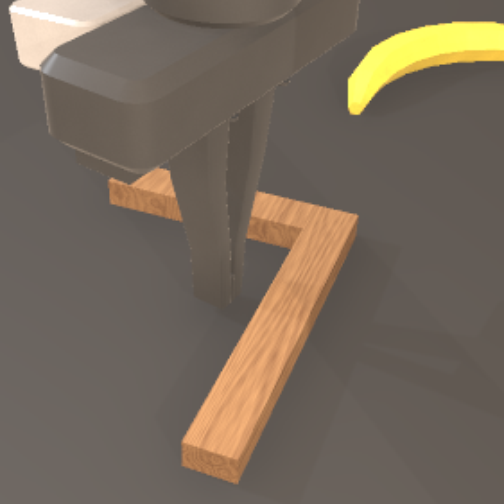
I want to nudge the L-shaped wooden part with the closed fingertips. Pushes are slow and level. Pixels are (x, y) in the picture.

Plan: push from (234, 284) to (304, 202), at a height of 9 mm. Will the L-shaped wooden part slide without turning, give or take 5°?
Yes.
